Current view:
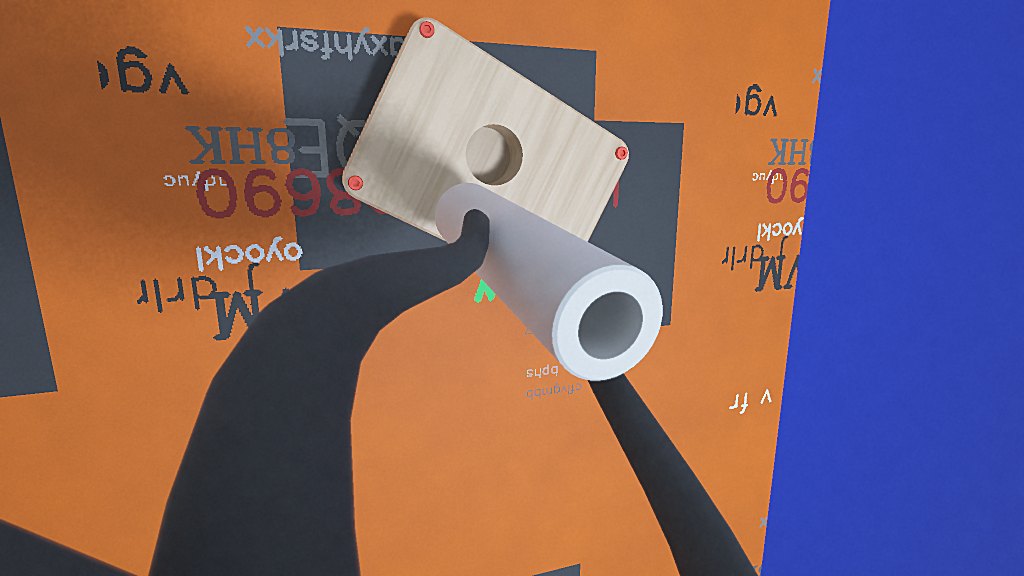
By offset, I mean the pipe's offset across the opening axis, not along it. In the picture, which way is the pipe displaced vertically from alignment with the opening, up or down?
Down
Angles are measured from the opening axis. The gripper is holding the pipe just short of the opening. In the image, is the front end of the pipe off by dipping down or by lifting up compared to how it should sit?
up
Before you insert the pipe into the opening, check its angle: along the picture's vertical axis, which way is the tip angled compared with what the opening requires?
Up
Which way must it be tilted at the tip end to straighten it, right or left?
right
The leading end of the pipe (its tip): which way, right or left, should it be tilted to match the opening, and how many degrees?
Right, 1.9°
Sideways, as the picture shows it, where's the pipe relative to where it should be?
Too far left
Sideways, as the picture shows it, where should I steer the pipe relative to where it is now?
Further right
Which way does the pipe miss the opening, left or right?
left
